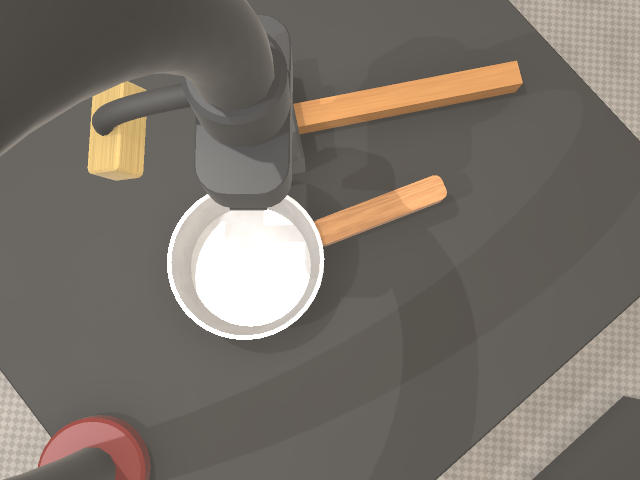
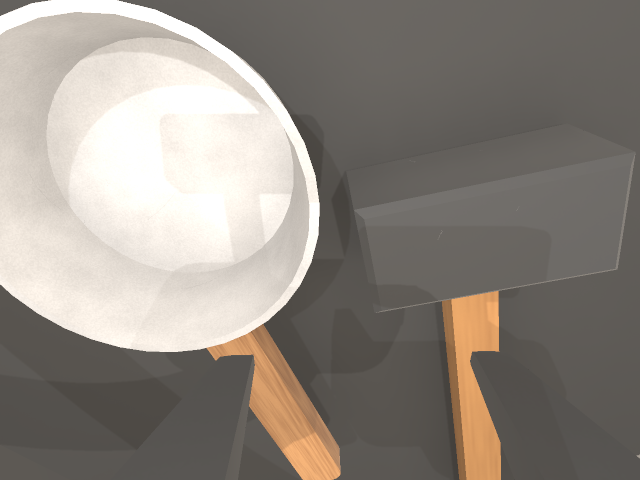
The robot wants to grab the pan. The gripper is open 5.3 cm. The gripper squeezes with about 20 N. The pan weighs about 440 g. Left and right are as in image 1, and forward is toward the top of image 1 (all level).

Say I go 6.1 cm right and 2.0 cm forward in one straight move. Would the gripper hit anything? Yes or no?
No
